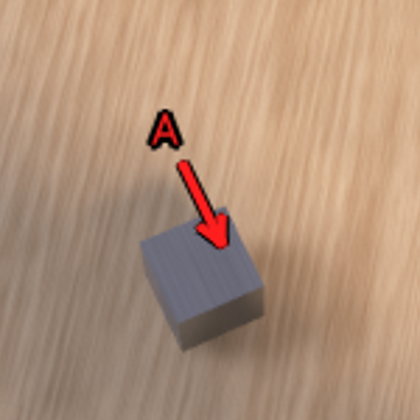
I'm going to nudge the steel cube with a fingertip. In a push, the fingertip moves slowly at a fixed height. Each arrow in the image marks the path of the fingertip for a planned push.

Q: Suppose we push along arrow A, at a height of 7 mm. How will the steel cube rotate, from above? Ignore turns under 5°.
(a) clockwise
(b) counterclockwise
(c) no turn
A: a
